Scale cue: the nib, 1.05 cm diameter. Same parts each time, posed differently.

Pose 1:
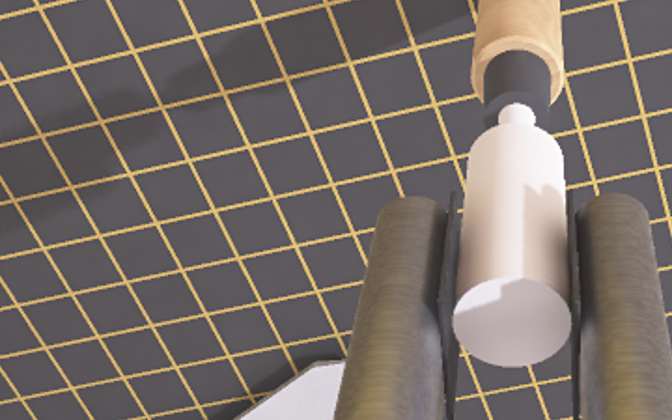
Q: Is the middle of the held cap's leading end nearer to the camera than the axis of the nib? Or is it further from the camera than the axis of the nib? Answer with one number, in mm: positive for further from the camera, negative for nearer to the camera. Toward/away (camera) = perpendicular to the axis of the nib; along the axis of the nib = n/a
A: 0
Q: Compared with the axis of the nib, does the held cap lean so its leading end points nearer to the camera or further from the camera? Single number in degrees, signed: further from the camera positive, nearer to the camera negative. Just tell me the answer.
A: 0
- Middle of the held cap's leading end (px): (515, 161)
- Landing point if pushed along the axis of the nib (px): (515, 149)
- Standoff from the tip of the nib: 3 mm

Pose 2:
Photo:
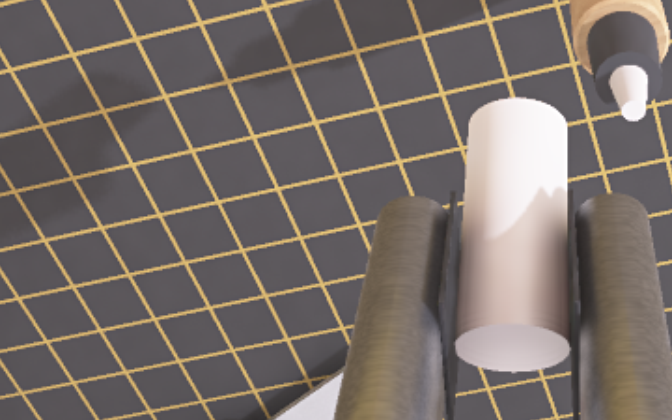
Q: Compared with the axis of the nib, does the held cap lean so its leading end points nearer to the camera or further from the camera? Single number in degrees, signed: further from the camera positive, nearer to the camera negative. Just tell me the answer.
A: -21
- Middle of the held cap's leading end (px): (517, 126)
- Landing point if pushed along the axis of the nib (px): (518, 116)
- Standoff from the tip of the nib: 2 mm

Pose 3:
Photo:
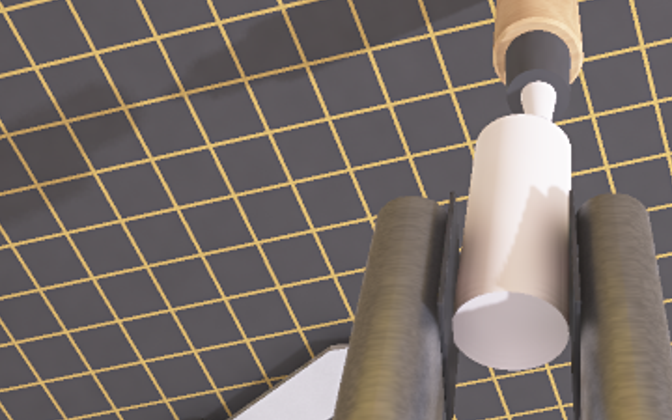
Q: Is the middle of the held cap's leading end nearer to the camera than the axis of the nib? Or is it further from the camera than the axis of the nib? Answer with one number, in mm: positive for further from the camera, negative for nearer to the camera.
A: -1
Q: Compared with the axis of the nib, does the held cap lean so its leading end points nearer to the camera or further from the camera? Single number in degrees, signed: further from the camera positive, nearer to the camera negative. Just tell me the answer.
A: -6
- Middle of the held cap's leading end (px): (523, 150)
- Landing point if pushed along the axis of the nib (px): (523, 117)
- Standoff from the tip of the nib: 8 mm

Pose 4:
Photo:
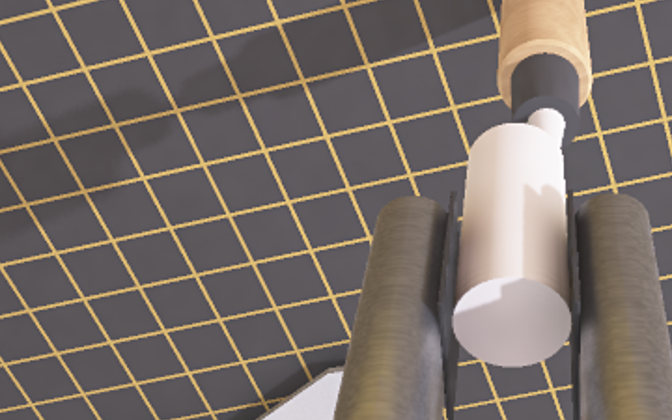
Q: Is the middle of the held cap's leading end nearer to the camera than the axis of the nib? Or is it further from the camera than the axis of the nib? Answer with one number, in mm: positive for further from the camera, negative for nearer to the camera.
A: +1
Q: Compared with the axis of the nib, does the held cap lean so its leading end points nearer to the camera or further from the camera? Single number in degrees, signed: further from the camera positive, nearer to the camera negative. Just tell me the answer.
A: 0
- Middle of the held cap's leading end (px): (515, 161)
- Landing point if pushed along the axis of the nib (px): (515, 161)
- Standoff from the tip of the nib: 0 mm

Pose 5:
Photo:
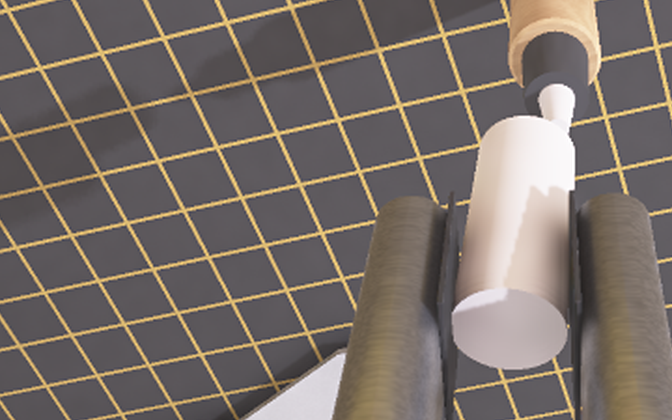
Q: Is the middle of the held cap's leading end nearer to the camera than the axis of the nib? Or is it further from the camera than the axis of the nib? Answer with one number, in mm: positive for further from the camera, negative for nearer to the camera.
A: 0
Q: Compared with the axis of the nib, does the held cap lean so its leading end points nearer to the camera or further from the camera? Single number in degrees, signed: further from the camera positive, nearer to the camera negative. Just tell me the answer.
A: -5
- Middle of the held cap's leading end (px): (527, 152)
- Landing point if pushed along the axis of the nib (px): (527, 130)
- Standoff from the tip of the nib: 5 mm

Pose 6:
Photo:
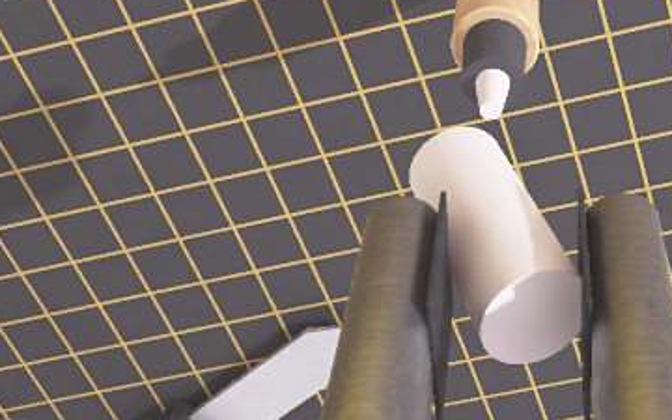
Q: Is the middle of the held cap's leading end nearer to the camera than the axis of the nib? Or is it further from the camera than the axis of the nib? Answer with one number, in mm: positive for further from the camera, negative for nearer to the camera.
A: +1
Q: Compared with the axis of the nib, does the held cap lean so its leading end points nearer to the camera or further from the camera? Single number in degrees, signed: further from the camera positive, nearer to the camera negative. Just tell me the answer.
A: +3
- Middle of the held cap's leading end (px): (455, 167)
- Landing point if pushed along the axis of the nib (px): (461, 111)
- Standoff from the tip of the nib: 14 mm

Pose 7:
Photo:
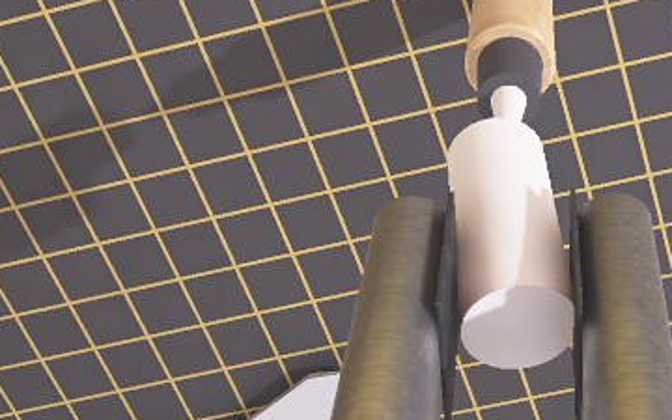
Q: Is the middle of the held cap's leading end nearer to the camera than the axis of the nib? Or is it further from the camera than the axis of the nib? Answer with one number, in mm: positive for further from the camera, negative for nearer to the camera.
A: 0
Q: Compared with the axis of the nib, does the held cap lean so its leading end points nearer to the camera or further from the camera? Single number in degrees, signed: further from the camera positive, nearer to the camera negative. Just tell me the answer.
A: -7
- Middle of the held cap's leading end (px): (495, 155)
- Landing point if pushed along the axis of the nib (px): (497, 126)
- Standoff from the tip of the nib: 8 mm

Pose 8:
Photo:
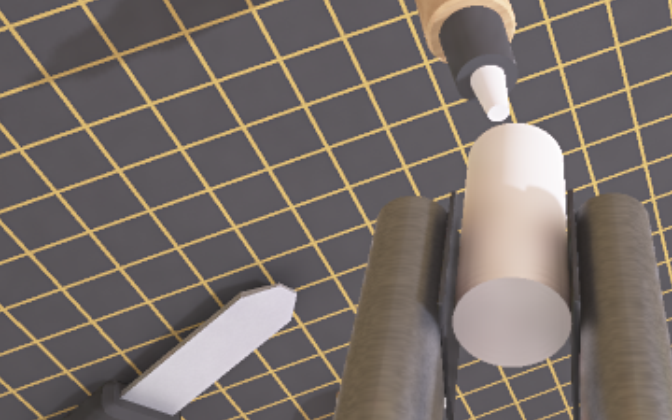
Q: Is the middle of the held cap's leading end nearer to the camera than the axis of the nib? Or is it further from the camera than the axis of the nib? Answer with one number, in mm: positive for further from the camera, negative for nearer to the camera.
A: 0
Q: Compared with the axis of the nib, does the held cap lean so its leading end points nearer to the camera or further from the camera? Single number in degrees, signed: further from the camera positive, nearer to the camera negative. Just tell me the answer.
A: +13
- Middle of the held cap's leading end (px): (515, 161)
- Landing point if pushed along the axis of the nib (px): (499, 113)
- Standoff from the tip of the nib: 10 mm
